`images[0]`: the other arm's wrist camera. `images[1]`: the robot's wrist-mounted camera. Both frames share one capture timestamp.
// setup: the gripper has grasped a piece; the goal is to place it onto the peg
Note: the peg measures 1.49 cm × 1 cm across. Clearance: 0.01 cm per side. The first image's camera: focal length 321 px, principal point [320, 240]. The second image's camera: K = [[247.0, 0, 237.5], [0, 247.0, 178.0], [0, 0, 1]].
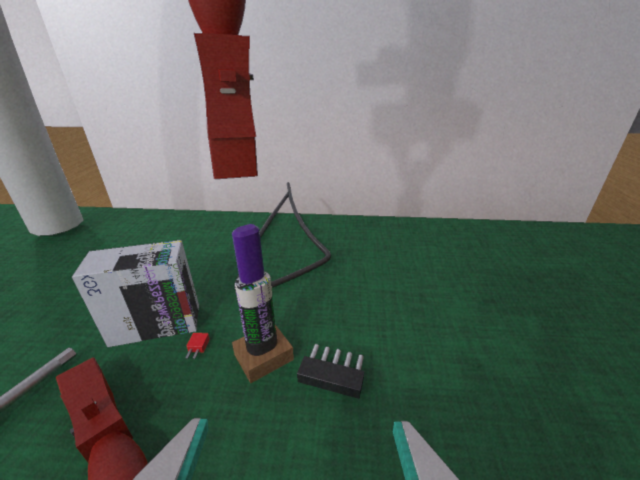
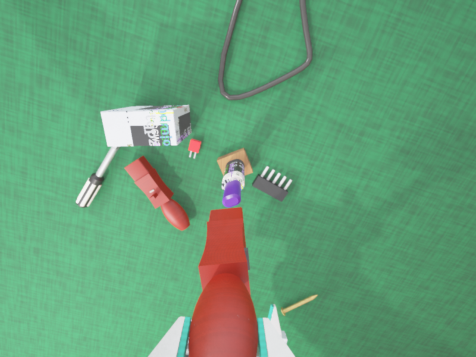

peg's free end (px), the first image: [245, 228]
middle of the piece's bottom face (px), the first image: [234, 173]
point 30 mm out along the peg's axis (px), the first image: [237, 174]
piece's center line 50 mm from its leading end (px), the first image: [222, 56]
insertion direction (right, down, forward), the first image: [0.01, 0.86, 0.52]
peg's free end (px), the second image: [231, 201]
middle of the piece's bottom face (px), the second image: [227, 219]
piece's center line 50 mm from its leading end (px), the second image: [225, 271]
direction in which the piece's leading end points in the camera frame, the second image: [-0.02, -0.33, 0.94]
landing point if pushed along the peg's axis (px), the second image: [229, 199]
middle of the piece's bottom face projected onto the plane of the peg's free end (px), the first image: [242, 226]

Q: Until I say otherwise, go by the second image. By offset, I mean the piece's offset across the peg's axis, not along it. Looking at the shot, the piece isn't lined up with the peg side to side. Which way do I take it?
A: Right

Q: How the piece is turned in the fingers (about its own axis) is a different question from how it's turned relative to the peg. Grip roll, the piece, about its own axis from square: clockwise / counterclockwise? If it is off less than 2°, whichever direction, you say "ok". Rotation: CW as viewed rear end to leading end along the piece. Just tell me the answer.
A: counterclockwise

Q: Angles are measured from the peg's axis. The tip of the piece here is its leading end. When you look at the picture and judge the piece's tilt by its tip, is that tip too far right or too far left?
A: The tip is too far left.

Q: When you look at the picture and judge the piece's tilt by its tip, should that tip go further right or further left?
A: The tip should go further right.

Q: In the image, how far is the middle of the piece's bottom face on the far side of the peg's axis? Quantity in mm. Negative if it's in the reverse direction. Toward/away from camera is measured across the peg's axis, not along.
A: -1.6

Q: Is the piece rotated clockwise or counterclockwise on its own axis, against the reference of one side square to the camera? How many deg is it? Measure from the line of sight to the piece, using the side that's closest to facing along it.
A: counterclockwise, 8°

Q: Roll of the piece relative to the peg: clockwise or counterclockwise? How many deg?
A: clockwise, 16°

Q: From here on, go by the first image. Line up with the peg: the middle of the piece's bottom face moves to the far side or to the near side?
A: near side

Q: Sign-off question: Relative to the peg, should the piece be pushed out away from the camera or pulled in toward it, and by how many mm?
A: In toward the camera, 1.8 mm
